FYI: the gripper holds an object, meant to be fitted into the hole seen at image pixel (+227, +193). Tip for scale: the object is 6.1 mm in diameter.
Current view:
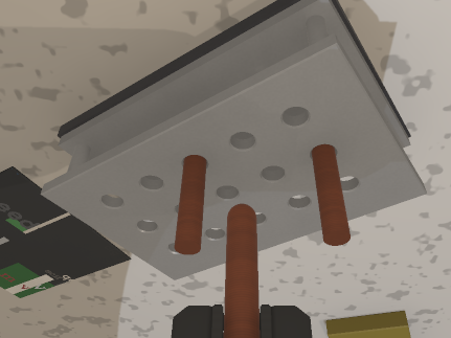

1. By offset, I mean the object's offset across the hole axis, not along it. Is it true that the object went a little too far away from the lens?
No
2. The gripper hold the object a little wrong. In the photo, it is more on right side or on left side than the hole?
Right side
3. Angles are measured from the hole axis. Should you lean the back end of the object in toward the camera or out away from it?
away
